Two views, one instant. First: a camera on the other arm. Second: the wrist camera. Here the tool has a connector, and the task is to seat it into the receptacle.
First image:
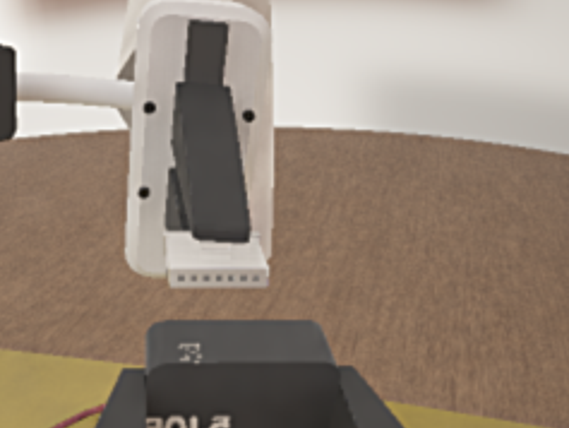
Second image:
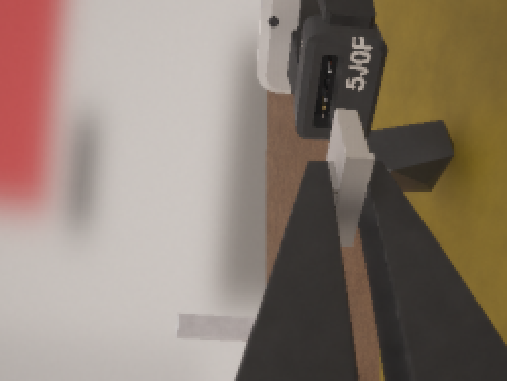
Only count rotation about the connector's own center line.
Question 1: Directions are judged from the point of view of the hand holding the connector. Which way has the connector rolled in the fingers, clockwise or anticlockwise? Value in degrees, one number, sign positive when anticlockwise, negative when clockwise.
-4.5

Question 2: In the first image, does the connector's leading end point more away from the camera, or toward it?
toward
